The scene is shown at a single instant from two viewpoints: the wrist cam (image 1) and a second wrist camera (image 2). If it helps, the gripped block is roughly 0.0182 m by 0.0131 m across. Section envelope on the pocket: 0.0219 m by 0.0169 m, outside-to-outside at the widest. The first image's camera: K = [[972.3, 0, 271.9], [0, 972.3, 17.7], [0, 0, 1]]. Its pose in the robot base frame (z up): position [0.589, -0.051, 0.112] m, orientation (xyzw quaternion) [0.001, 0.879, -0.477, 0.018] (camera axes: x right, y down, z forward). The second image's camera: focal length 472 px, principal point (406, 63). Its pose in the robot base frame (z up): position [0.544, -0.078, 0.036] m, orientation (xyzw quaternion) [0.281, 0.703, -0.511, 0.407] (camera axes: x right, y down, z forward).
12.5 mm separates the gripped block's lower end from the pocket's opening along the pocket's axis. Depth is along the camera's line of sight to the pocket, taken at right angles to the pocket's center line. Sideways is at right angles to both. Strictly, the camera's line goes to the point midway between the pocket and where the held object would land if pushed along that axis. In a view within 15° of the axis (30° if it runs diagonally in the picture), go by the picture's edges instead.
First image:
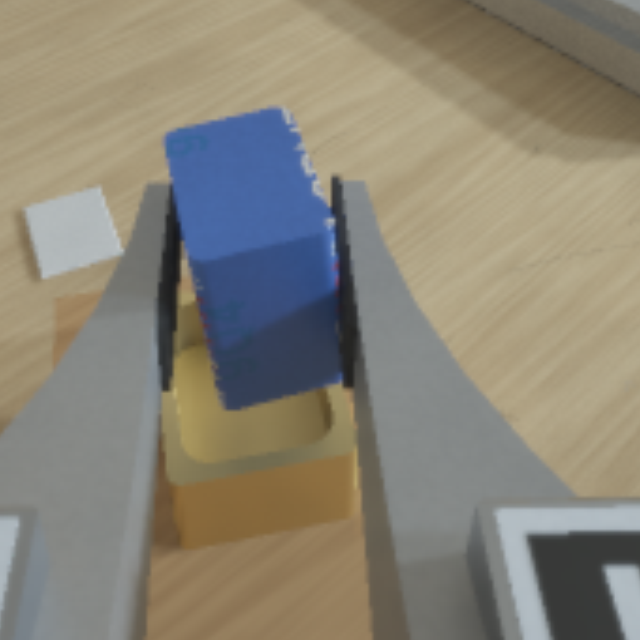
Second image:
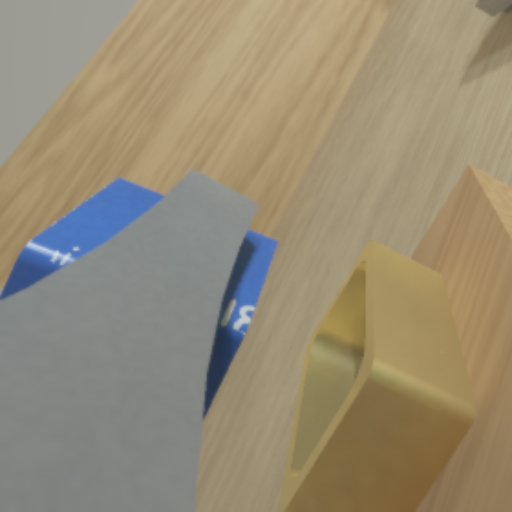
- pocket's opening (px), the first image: (246, 368)
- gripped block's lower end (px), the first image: (266, 324)
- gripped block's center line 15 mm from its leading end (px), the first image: (250, 223)
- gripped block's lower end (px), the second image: (242, 325)
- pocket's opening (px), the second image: (332, 352)
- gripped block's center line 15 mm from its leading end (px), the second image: (113, 277)
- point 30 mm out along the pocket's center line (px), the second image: (109, 251)
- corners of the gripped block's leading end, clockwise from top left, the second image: (279, 236), (247, 329), (190, 446), (238, 321)
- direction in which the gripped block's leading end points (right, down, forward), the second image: [0.89, 0.43, 0.14]
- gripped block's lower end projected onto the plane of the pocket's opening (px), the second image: (338, 368)
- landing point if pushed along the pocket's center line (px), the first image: (270, 398)

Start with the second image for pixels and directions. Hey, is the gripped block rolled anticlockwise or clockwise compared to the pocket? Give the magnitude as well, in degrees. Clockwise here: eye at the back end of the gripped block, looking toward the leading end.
2.5° anticlockwise

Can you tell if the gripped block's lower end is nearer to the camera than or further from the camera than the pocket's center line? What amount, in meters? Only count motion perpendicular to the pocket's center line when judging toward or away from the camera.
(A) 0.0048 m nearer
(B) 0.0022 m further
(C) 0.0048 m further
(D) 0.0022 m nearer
A

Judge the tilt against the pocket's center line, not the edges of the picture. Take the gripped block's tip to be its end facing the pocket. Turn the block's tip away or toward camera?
away

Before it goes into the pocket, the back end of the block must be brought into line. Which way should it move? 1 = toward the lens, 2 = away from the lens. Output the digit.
1

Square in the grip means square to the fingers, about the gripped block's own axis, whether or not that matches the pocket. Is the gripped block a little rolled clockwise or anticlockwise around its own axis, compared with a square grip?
anticlockwise

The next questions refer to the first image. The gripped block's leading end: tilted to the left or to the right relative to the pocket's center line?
right

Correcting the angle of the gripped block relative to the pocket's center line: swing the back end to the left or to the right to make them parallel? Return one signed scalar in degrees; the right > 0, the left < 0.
4.0
